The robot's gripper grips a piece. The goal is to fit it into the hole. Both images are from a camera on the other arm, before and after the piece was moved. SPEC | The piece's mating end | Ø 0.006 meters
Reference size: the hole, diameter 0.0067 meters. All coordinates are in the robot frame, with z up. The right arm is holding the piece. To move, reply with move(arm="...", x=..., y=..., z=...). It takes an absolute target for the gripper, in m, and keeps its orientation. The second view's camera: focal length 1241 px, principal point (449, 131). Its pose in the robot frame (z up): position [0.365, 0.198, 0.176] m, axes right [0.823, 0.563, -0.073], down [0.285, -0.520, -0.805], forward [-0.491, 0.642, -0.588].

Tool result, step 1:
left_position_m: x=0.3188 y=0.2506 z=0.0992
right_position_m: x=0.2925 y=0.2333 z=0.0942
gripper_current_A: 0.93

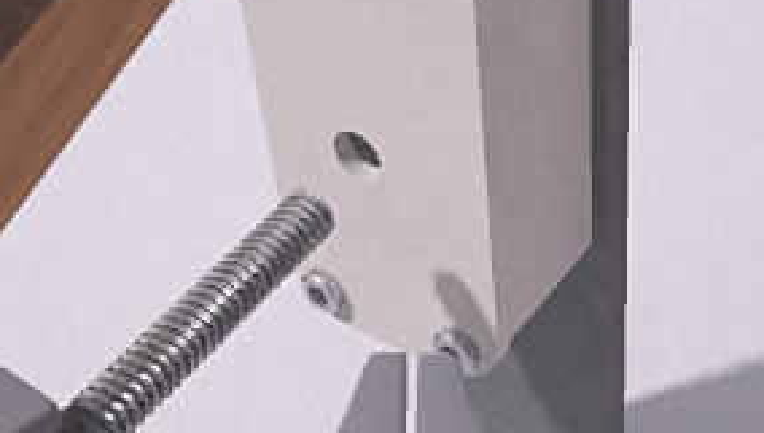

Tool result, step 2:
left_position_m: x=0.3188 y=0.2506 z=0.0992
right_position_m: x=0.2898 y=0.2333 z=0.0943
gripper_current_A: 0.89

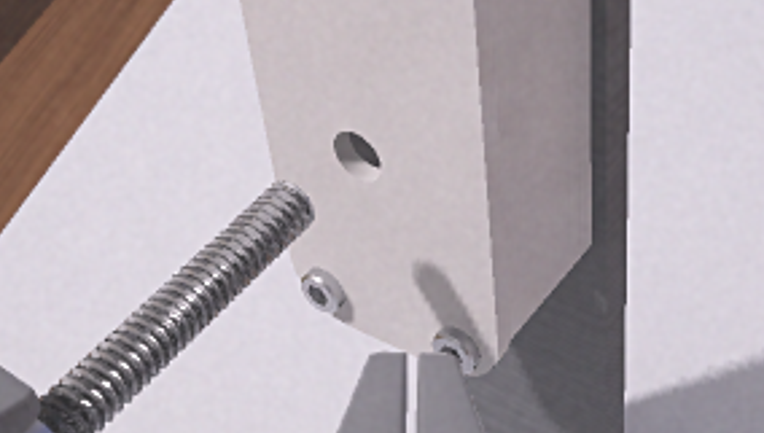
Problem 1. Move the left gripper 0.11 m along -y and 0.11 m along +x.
move(arm="left", x=0.4288, y=0.1406, z=0.0992)
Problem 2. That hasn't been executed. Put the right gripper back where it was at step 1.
move(arm="right", x=0.2925, y=0.2333, z=0.0942)
